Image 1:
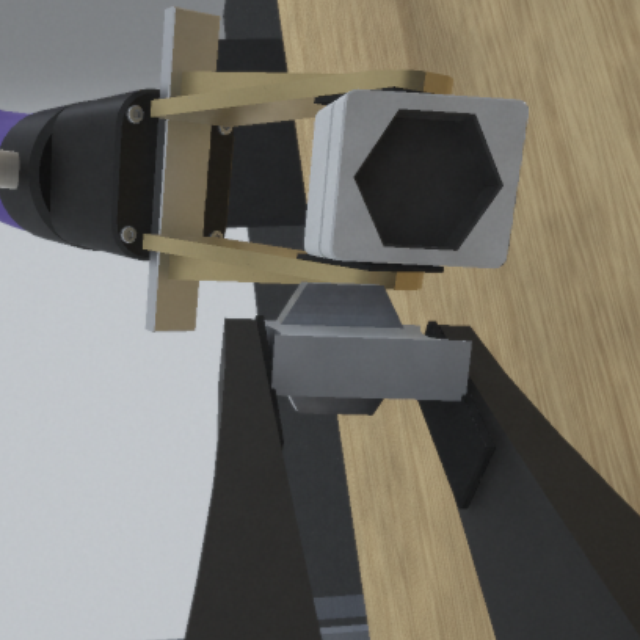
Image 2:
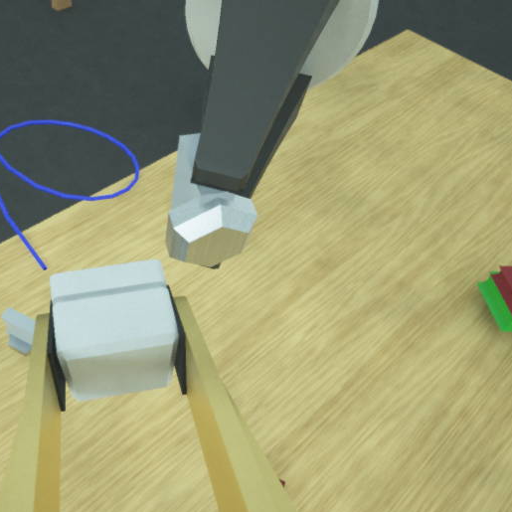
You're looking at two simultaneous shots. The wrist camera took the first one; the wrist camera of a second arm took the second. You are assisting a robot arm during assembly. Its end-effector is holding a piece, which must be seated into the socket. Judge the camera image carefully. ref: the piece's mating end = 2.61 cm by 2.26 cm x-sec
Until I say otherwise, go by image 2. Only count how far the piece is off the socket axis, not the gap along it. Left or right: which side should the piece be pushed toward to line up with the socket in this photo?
left
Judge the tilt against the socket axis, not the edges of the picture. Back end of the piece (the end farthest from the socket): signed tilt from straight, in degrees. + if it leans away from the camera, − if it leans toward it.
-2°
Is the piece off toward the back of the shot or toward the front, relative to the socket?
Toward the front
